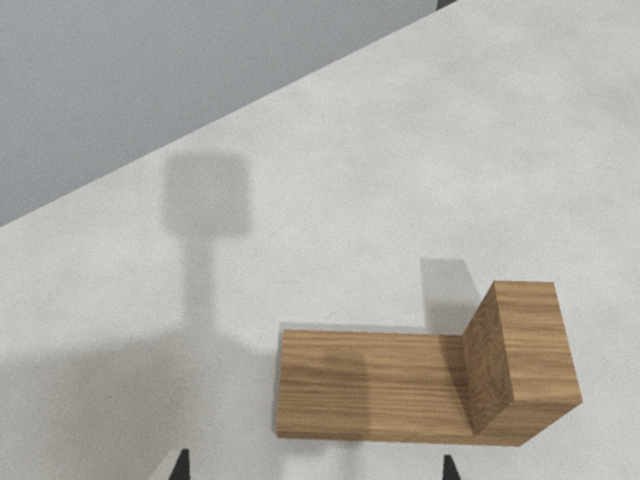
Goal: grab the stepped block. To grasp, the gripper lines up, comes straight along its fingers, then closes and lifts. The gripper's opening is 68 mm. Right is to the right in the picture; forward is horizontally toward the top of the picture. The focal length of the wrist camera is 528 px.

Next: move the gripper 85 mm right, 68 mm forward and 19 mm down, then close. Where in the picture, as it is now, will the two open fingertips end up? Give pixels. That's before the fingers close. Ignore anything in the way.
[454, 281] and [637, 285]

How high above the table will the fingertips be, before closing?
71 mm

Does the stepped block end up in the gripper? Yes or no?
No
